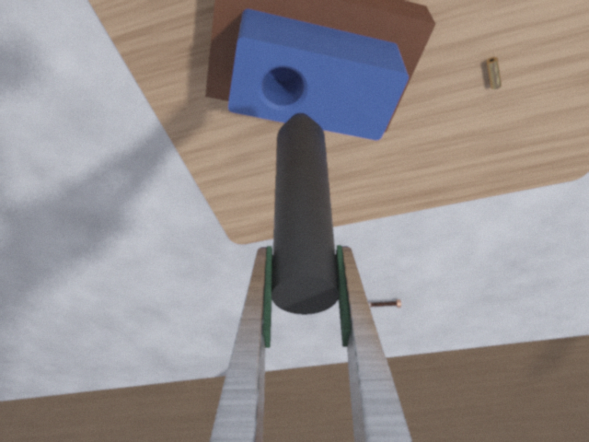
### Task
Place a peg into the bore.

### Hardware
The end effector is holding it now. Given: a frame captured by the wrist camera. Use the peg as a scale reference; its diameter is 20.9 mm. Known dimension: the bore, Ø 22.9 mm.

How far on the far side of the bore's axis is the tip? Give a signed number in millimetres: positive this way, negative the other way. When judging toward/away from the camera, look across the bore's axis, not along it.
-9.4
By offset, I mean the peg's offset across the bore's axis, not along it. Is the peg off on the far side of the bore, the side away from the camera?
No
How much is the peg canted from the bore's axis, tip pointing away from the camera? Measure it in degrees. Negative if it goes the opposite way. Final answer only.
0.0
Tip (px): (300, 122)
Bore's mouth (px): (282, 88)
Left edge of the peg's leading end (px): (289, 122)
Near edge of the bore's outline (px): (282, 69)
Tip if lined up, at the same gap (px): (281, 139)
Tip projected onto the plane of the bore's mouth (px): (299, 72)
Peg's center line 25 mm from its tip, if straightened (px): (301, 156)
